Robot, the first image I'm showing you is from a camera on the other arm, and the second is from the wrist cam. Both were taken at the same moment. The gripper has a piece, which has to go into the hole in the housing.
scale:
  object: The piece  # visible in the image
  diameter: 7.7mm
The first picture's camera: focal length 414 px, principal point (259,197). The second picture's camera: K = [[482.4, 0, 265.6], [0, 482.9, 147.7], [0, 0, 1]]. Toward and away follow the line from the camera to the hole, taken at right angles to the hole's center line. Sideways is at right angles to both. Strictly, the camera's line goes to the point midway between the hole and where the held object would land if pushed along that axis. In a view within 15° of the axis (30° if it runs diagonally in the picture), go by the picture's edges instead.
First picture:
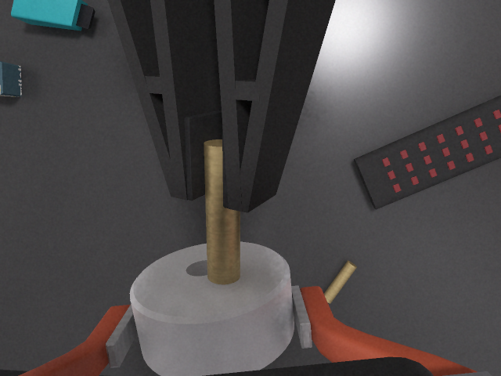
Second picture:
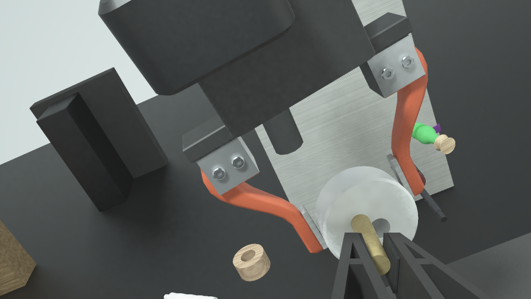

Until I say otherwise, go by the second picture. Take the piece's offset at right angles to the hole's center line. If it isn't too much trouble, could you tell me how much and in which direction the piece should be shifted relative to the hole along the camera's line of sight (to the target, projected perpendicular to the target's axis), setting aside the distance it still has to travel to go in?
7.1 mm away from the camera
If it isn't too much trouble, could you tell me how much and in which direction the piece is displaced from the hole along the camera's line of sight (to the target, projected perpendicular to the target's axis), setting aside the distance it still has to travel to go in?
7.1 mm toward the camera
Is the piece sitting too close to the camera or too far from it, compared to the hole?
Too close
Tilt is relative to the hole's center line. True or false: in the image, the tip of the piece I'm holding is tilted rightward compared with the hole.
True
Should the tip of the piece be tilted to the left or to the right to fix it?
The tip should be tilted to the left.
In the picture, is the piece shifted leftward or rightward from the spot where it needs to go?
It's shifted leftward.
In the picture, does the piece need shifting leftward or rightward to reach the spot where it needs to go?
It needs shifting rightward.
